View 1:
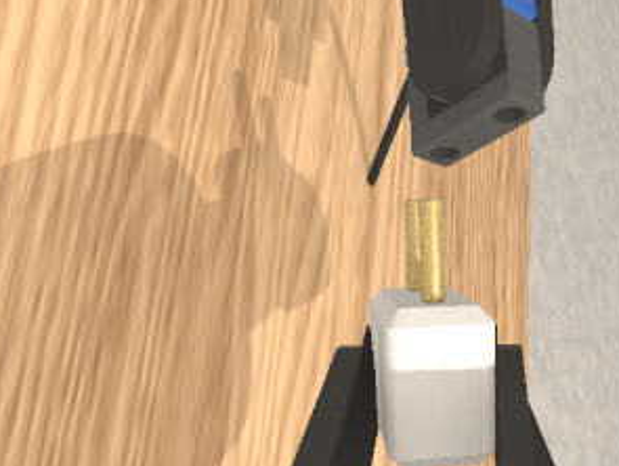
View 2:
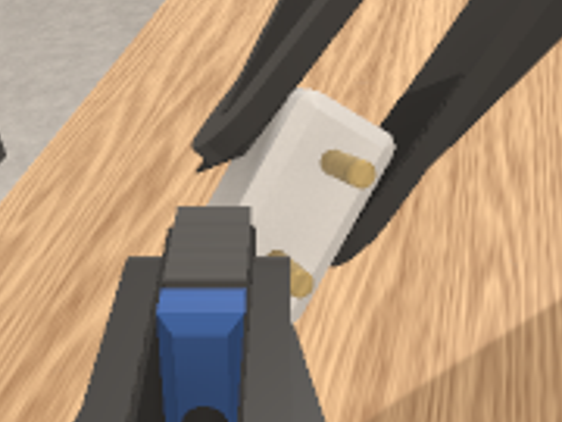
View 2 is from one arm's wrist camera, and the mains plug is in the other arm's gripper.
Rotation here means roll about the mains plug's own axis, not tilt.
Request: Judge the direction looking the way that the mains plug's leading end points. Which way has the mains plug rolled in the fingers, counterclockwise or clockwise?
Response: clockwise
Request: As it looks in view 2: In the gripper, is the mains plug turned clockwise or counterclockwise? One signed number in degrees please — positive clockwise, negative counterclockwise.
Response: -13
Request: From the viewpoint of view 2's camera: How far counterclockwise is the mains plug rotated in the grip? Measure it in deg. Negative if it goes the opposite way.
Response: 13
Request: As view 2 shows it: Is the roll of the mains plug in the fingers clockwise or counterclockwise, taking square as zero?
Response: counterclockwise
